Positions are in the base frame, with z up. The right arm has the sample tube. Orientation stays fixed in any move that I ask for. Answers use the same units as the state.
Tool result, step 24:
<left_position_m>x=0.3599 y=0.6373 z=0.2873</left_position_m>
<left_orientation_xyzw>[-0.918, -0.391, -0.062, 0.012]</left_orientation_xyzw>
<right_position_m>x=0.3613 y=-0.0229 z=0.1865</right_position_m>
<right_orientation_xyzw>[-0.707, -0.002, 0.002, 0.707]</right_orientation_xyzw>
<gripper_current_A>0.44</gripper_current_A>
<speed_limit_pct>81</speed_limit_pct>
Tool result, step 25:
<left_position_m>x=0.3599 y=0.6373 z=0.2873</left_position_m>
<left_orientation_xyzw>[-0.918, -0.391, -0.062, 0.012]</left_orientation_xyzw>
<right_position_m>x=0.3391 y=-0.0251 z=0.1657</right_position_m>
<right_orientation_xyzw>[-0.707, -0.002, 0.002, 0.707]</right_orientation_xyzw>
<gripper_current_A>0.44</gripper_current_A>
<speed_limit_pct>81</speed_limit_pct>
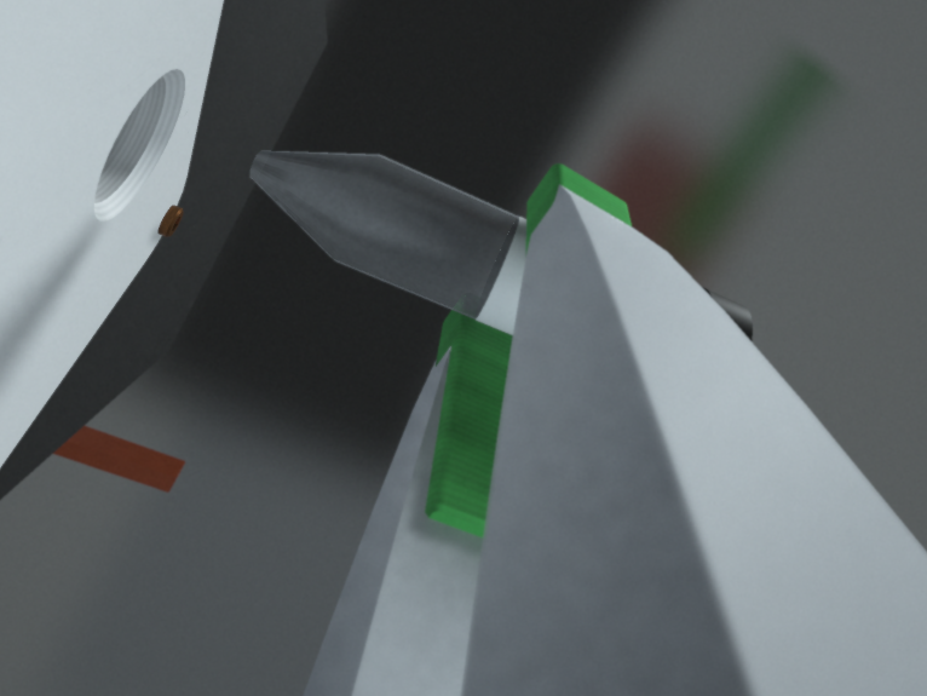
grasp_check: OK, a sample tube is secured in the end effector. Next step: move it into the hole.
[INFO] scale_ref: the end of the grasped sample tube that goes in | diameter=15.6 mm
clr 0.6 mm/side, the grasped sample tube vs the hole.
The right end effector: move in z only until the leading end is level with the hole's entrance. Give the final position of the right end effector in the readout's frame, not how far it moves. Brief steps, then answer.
Now at x=0.3391 y=-0.0251 z=0.1657
Move by x=0.0000 y=0.0000 z=-0.0110
x: 0.3391 + 0.0000 = 0.3391
y: -0.0251 + 0.0000 = -0.0251
z: 0.1657 - 0.0110 = 0.1547
Answer: x=0.3391 y=-0.0251 z=0.1547

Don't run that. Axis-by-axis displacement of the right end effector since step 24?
x=-0.0222 y=-0.0022 z=-0.0208

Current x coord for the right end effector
0.3391 m
